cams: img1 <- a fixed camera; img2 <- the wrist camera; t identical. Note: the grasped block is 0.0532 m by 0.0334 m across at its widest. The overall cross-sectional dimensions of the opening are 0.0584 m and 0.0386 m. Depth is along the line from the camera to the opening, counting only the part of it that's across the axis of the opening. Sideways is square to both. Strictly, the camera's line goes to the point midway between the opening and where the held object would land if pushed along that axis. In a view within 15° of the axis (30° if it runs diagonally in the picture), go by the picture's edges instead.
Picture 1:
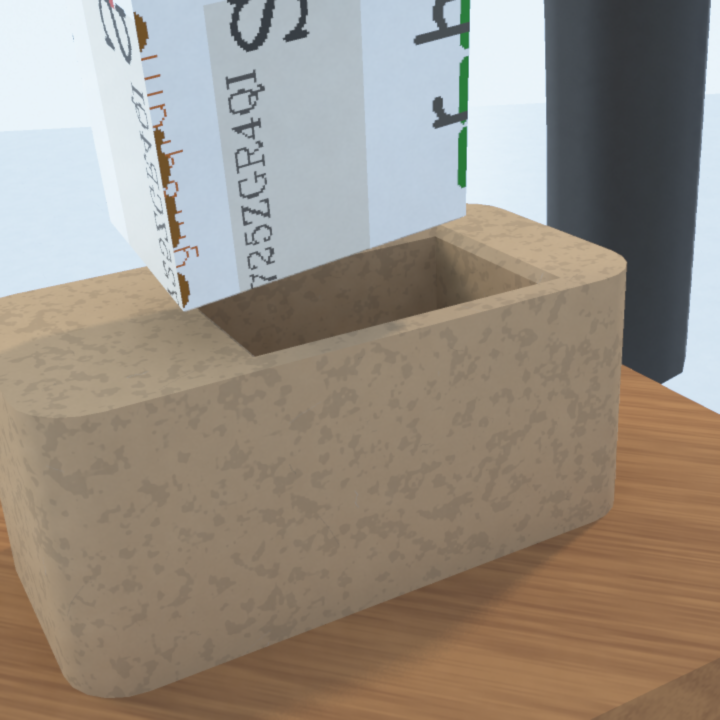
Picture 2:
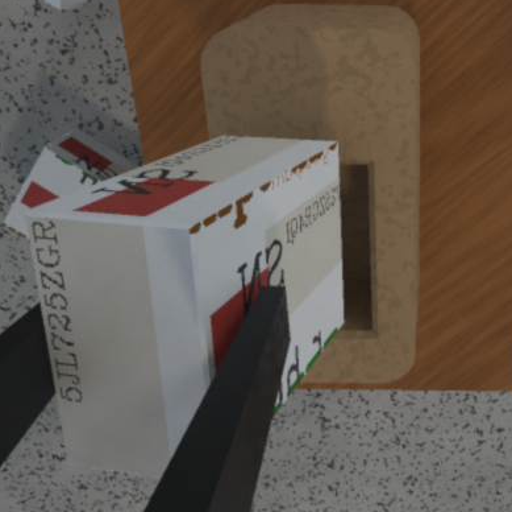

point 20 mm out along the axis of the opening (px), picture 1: [353, 177]
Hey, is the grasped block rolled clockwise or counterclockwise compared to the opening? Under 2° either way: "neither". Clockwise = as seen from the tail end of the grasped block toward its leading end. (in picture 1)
neither
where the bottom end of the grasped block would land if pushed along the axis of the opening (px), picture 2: [296, 209]
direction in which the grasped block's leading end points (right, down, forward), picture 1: [0.04, 0.79, 0.61]
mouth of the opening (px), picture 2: [308, 254]
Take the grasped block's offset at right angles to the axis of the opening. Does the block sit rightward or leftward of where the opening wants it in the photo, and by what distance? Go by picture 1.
Leftward, 12 mm
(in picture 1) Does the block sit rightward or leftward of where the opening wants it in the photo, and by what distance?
Leftward, 12 mm
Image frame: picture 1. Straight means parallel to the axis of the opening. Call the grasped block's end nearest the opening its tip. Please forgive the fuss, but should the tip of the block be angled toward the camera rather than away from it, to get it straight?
Yes
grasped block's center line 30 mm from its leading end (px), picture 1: [271, 58]
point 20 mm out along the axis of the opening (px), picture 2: [295, 285]
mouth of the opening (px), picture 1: [359, 280]
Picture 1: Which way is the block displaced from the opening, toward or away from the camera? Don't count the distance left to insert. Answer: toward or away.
toward
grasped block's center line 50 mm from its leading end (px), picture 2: [191, 303]
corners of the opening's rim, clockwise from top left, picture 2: [237, 164], [367, 166], [372, 334], [254, 332]
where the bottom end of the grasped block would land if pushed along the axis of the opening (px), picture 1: [293, 302]
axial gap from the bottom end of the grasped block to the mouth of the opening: 15 mm
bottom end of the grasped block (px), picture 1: [287, 221]
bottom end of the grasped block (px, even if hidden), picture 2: [286, 230]
